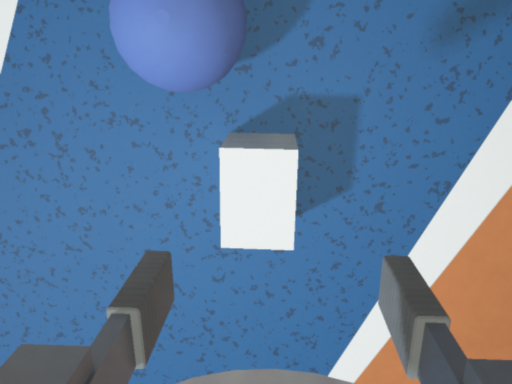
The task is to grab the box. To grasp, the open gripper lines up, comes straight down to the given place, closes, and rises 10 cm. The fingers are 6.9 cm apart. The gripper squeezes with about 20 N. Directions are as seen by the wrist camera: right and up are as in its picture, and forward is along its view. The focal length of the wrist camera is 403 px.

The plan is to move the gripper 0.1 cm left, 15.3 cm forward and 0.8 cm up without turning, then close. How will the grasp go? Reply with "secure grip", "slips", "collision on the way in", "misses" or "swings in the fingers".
secure grip
